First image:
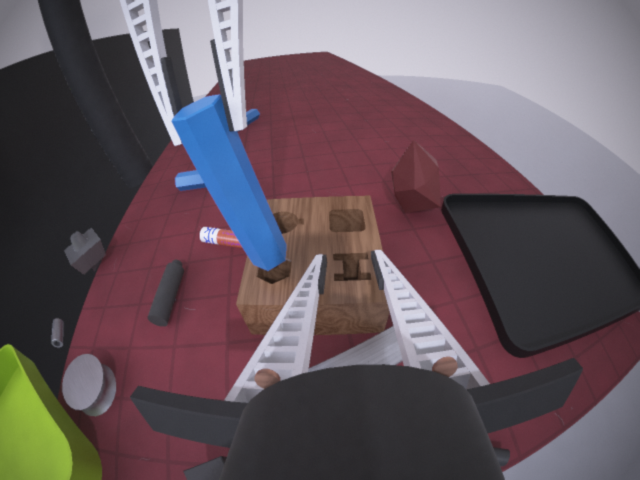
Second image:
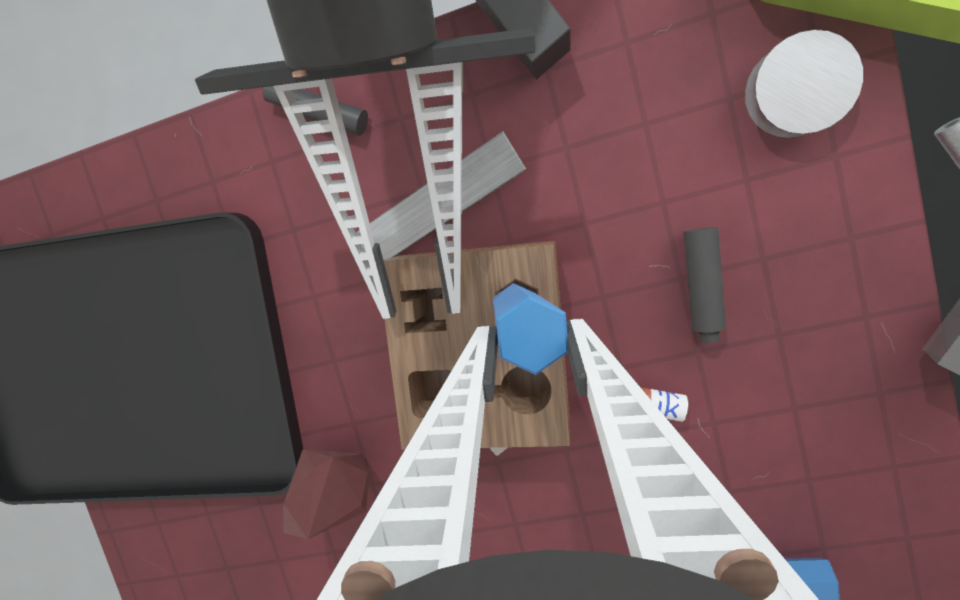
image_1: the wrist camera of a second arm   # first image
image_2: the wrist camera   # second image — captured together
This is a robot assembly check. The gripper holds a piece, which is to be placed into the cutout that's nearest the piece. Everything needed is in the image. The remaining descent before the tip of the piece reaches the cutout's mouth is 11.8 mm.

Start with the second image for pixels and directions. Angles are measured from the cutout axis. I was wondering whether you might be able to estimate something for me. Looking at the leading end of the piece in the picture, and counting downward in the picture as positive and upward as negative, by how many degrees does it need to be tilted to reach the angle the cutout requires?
-5°
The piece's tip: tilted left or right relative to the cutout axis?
Left
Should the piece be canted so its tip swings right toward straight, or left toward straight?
Right
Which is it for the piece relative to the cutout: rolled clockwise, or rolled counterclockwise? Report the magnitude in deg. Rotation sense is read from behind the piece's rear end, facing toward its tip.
0°
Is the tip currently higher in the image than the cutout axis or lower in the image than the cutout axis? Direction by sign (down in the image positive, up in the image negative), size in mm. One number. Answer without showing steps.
0
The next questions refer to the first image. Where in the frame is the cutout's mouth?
(273, 268)
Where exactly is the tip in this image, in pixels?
(270, 255)
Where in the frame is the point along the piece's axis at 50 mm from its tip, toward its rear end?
(237, 192)
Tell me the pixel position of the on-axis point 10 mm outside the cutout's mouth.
(271, 257)
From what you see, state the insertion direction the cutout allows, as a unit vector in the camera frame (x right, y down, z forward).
[0.05, 0.72, 0.69]
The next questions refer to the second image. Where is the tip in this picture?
(515, 307)
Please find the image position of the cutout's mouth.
(517, 303)
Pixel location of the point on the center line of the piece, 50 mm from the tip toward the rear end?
(522, 318)
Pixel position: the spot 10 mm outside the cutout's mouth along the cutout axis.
(515, 307)
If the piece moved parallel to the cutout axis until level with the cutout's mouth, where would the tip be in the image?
(517, 303)
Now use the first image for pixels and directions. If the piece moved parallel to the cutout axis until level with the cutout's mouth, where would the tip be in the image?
(273, 268)
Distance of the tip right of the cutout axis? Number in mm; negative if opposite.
0
